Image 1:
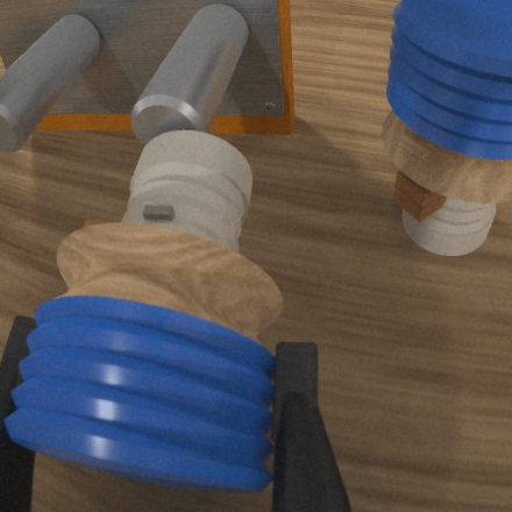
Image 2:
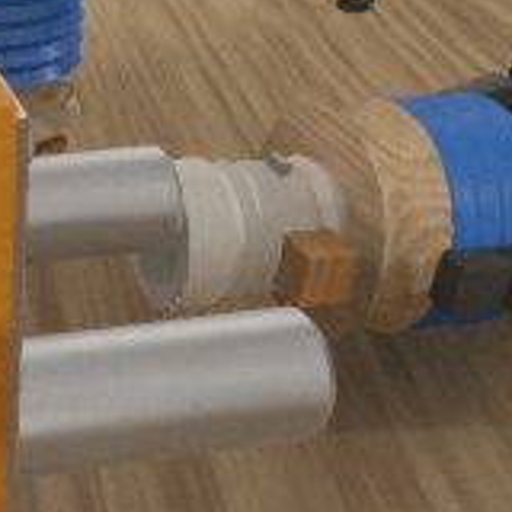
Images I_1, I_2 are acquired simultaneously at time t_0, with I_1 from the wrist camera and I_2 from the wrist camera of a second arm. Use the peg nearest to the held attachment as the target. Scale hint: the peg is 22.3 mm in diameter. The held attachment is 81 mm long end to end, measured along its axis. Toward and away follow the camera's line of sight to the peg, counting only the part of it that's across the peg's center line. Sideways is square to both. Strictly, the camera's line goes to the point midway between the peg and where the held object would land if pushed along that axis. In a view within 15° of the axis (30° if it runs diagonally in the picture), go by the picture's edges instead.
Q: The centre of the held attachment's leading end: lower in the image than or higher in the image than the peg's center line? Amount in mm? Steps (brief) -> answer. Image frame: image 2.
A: Leading end at [155, 235], peg at [166, 196]
Gap along the axis ≈ 1.4 mm
Pushed straight on, it lands at [149, 236]
Its miss has a component of 37.7 px toward the bottom of the picture
Scale that way ≈ 4.61 px/mm
Offset = 37.7 / 4.61 = 8.2 mm
Final answer: 8.2 mm lower

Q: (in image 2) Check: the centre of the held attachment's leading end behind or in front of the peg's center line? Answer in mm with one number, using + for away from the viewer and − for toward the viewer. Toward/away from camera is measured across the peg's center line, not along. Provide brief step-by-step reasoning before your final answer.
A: Image 2: leading end at [155, 235], peg at [166, 196]
Image 1: leading end at [195, 173], peg at [165, 132]
Let g be the gap along the axis, d the offset away from image 2's camera, and s the offset downward in image 2
s ≈ 8.2 mm
In image 2 it looks -3.1 mm out along the axis: 0.93 g - 0.36 d + 0.01 s = -3.1
In image 1 it looks 12.9 mm across the axis (right is positive): 1.0 d + 0.05 s = 12.9
Solving: g = 1.4 mm, d = 12.5 mm
Final answer: +12.5

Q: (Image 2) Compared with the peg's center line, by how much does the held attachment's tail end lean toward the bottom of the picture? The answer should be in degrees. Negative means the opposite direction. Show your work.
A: Leading end at [155, 235]
50 mm back along its center line: [355, 217]
If it were straight, that would be at [364, 212]
The difference has a component of 4.3 px toward the bottom of the picture
At about 4.35 px/mm, that's 4.3 / 4.35 = 1.0 mm
Its tail end leans asin(1.0 / 50) = 1° that way, so its leading end points toward the top of the picture
Final answer: +1

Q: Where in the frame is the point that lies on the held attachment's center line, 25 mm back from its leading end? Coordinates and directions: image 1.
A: [177, 245]

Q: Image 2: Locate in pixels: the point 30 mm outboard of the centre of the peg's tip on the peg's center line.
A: [298, 182]

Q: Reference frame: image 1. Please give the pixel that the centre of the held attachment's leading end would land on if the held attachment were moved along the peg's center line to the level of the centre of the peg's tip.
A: [196, 169]
